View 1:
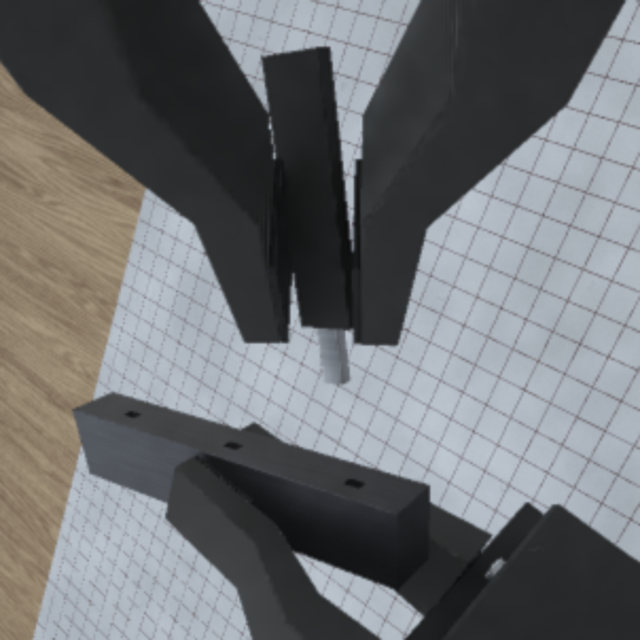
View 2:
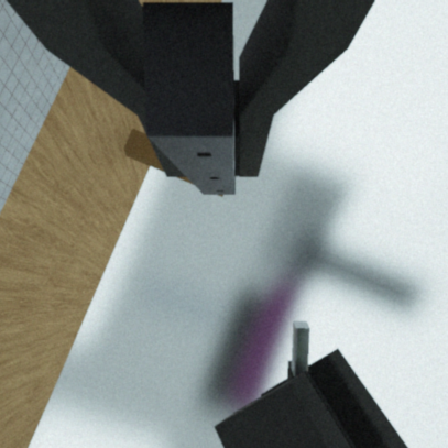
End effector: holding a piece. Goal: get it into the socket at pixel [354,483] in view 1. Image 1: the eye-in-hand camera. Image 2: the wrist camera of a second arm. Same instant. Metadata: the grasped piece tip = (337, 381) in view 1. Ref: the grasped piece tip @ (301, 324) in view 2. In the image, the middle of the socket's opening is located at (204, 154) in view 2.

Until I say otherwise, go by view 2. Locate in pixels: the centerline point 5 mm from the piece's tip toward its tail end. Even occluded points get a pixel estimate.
(300, 353)

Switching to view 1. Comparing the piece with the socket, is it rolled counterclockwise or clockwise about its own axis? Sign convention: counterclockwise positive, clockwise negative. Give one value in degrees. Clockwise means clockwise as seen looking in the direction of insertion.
1

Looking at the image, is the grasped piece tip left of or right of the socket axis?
left

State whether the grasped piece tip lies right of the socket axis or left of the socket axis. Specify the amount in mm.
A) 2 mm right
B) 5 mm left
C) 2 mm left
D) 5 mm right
C

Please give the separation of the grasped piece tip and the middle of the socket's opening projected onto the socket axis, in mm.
28 mm

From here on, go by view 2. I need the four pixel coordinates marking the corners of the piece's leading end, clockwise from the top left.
(292, 320), (307, 320), (310, 328), (295, 328)

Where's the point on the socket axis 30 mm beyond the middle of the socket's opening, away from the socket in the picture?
(205, 323)

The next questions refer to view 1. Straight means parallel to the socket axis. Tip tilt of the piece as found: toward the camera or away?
As found, the tip is tilted 3° toward the camera.

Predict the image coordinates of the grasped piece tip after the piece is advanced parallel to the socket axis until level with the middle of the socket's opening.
(345, 537)

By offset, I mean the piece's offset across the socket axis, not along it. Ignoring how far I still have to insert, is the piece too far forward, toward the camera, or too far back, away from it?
It's too far forward.

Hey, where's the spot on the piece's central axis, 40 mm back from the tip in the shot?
(295, 57)

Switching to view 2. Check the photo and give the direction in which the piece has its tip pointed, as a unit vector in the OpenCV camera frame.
[0.00, -0.98, -0.22]

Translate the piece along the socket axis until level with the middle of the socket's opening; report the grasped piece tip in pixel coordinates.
(305, 142)

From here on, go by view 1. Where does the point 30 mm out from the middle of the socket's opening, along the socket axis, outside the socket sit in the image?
(348, 326)

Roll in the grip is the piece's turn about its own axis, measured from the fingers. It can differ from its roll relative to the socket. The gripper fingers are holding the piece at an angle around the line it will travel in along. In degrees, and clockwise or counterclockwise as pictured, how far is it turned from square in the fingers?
32 degrees, clockwise

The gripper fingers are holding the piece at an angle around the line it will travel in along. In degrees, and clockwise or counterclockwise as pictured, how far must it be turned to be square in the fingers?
32 degrees, counterclockwise

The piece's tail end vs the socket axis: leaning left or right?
left
